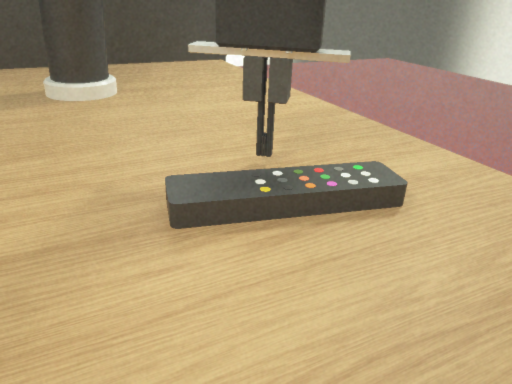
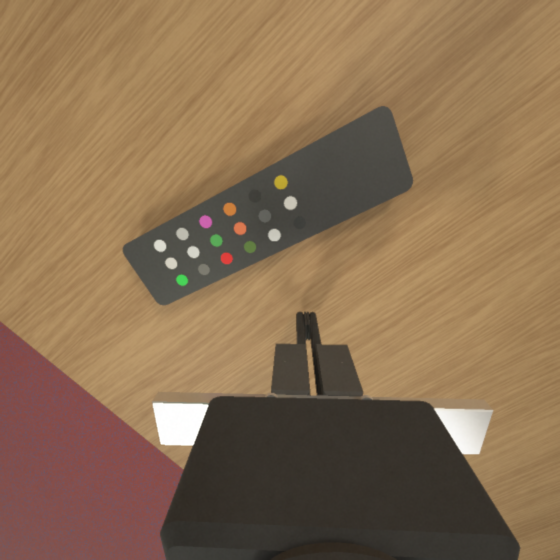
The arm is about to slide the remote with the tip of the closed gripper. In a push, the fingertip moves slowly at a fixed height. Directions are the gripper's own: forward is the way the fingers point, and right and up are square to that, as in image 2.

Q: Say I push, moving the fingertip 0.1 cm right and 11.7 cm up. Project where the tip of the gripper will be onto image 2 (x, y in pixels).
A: [314, 122]

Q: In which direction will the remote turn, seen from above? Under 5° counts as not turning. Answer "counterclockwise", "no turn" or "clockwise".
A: counterclockwise
